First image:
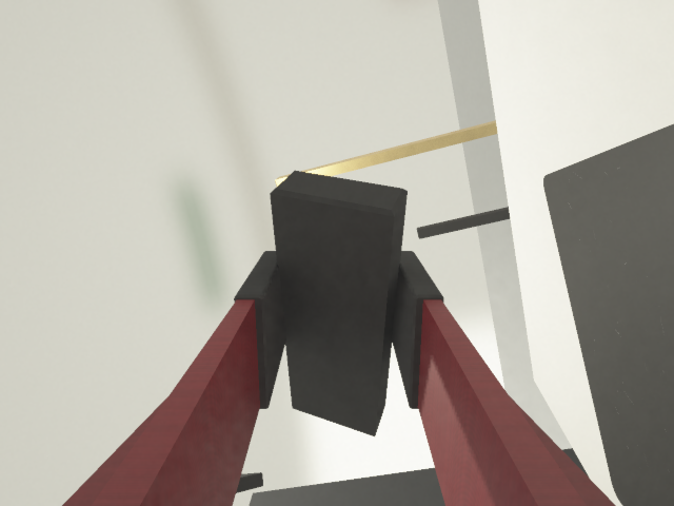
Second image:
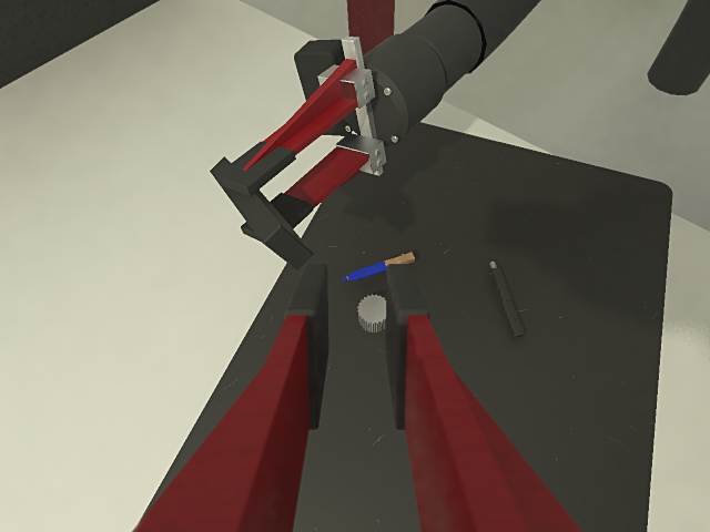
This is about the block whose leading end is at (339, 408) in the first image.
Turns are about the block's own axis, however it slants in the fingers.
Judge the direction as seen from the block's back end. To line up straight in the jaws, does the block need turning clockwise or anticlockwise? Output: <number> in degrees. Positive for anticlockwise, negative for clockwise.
21
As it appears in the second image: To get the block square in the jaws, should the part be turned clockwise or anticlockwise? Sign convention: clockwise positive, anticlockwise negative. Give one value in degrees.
21
